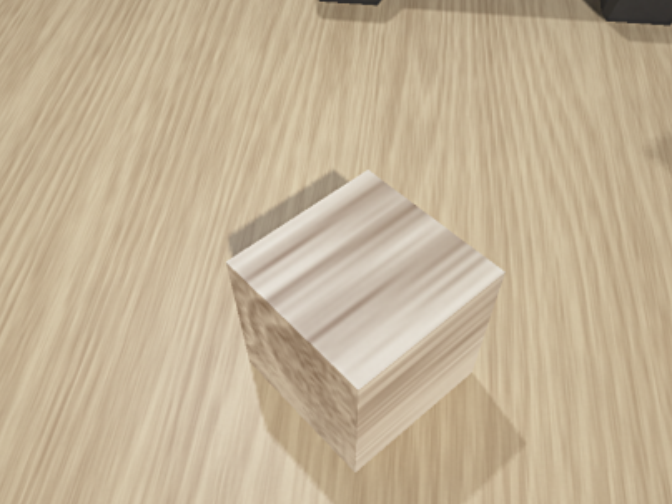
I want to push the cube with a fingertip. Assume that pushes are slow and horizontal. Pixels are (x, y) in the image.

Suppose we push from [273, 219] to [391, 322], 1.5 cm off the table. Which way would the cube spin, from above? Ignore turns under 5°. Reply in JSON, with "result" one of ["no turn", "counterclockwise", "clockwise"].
{"result": "clockwise"}
